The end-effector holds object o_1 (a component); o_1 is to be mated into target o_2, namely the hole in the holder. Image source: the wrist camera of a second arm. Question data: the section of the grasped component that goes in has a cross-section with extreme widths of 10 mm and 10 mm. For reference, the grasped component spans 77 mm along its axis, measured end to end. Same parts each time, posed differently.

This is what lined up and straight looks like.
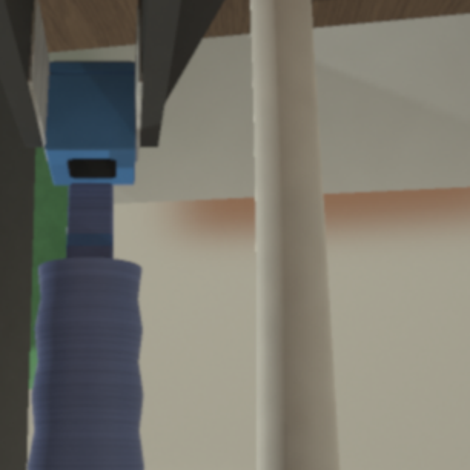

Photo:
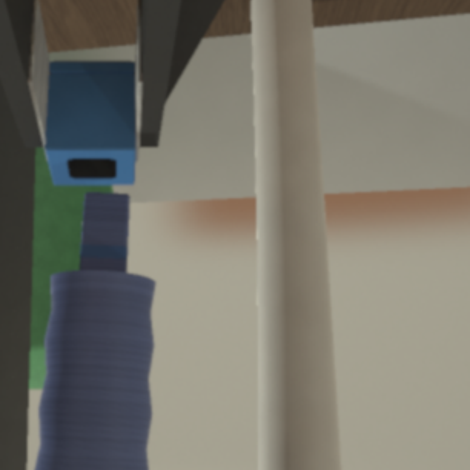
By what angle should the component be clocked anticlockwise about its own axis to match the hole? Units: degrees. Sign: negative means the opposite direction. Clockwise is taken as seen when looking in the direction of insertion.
0
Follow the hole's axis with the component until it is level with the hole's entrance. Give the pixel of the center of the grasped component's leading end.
(108, 165)
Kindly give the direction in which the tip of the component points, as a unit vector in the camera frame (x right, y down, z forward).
[0.05, -0.92, 0.38]

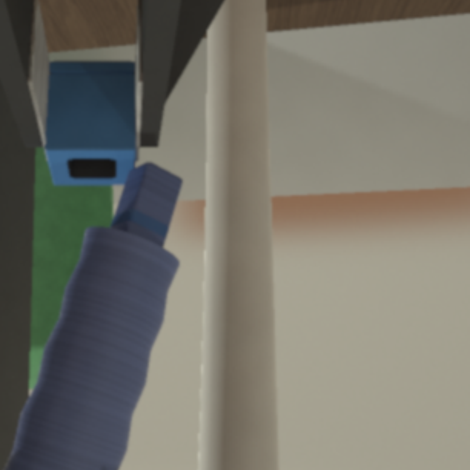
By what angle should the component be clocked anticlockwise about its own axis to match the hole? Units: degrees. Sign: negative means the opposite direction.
29
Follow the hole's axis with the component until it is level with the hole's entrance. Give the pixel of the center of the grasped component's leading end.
(155, 167)
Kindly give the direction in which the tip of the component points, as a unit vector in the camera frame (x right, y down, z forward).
[0.30, -0.87, 0.39]
